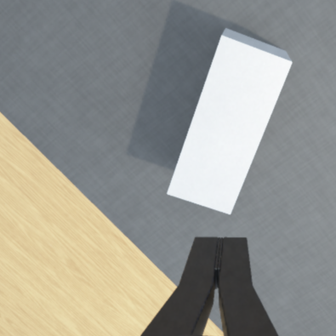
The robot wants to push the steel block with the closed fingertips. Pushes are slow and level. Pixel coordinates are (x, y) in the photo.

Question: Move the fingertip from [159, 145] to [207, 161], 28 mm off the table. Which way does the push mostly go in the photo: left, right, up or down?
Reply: right

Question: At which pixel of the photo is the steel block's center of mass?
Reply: [227, 120]

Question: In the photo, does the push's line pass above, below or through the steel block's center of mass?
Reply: Below it

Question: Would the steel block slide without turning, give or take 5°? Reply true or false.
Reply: false
